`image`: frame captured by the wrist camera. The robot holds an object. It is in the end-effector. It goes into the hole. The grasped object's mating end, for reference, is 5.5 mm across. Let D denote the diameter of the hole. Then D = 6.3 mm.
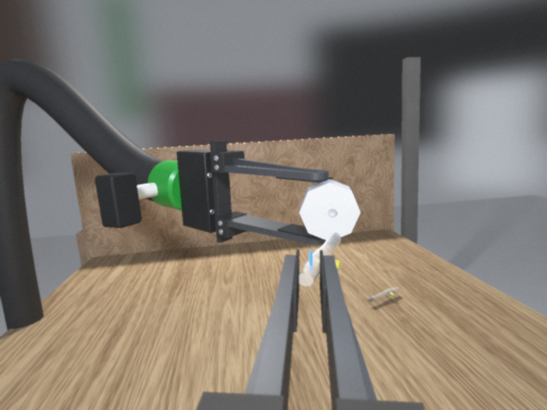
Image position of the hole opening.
(332, 213)
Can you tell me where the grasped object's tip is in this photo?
(336, 236)
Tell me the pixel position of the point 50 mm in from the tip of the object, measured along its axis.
(313, 268)
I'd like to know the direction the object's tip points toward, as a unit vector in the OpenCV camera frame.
[0.37, -0.22, 0.90]
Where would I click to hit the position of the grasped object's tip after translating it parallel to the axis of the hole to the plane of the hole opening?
(332, 223)
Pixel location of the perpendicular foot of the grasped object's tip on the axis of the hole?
(335, 225)
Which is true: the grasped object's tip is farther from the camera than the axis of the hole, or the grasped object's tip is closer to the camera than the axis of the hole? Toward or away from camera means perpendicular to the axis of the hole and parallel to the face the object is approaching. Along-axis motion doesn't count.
Farther
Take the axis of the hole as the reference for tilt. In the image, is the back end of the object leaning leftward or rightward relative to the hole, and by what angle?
Leftward, 16.3°
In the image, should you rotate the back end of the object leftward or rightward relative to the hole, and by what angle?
Rightward, 16.3°
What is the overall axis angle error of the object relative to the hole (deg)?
16.7 degrees
